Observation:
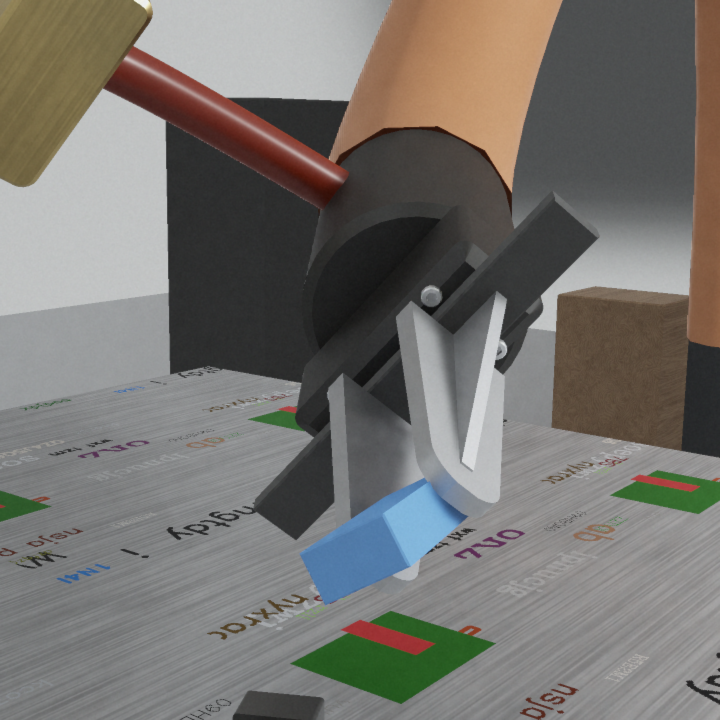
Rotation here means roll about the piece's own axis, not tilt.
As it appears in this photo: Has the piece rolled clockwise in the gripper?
Yes
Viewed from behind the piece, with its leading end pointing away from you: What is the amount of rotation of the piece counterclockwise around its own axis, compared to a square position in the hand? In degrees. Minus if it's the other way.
+16.9
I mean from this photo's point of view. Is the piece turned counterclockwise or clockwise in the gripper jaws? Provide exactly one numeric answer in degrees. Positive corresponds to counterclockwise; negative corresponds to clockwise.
-16.9
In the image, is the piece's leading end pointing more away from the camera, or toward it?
Toward
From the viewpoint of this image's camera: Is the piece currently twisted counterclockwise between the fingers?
No
